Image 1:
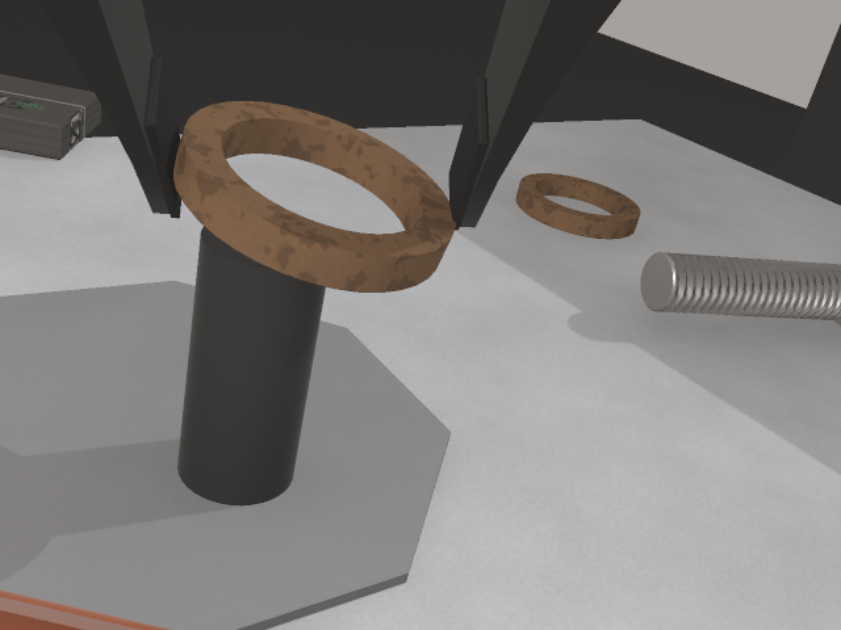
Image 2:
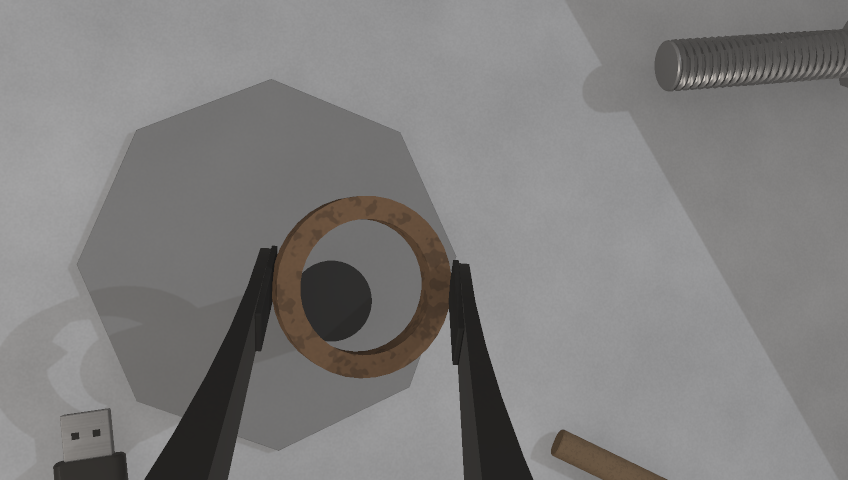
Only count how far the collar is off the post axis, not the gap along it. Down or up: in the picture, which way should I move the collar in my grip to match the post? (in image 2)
down

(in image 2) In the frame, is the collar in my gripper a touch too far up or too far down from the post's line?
up

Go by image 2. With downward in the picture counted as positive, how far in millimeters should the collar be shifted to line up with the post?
+3.5 mm

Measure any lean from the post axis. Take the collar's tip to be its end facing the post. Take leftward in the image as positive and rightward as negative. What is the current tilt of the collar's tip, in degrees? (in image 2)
9.9°

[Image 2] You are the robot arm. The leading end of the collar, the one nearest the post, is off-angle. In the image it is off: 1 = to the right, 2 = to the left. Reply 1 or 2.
2

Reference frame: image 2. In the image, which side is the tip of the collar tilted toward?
Left

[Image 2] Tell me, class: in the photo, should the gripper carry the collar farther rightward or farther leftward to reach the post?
It should carry it farther leftward.

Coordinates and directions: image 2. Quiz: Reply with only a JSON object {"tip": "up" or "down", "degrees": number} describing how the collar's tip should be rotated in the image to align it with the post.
{"tip": "down", "degrees": 7.0}

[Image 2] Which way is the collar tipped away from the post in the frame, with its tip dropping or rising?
rising

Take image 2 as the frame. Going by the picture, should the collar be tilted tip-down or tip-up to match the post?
tip-down
